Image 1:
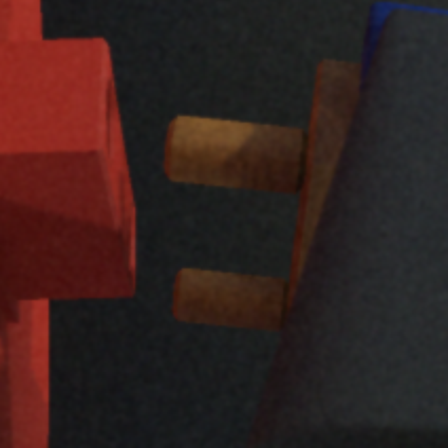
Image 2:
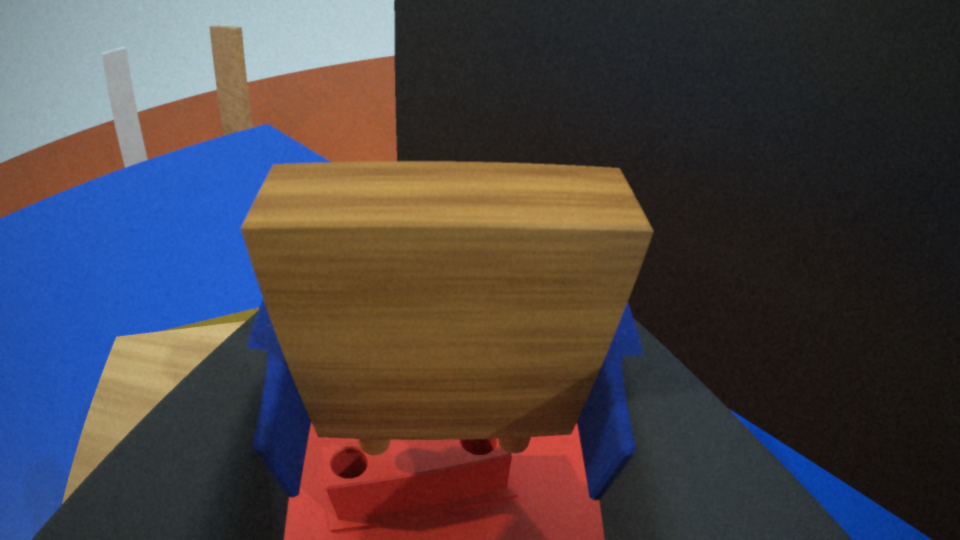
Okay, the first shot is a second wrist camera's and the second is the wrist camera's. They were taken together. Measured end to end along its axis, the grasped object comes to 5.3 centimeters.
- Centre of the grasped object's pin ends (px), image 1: (171, 228)
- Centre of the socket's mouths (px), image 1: (122, 186)
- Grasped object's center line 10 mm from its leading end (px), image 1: (274, 239)
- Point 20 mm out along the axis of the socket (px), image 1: (335, 181)
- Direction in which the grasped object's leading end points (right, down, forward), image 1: [-0.98, -0.10, -0.15]
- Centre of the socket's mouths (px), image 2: (415, 451)
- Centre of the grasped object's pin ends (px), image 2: (444, 443)
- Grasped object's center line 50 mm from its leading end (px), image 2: (447, 212)
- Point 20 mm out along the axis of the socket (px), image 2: (408, 380)
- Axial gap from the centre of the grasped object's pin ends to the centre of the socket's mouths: 4 mm
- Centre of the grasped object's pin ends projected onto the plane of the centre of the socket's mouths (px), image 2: (444, 456)
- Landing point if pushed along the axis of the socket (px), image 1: (126, 229)
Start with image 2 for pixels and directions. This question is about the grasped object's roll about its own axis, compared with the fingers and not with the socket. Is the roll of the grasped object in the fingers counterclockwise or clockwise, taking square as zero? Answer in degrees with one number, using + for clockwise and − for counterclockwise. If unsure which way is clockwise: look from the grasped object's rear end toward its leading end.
-1
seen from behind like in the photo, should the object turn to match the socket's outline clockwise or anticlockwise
anticlockwise
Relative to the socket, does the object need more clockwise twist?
No.
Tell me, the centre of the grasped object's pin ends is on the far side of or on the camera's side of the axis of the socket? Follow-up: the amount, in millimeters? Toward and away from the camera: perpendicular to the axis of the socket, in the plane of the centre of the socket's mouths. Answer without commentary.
Camera's side, 1 mm
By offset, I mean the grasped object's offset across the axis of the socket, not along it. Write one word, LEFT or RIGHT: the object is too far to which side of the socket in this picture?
RIGHT
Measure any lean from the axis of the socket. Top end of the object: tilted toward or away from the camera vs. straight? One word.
toward
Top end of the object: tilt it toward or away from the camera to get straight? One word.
away
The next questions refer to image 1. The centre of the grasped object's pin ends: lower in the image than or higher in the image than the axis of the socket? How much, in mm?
Lower, 4 mm
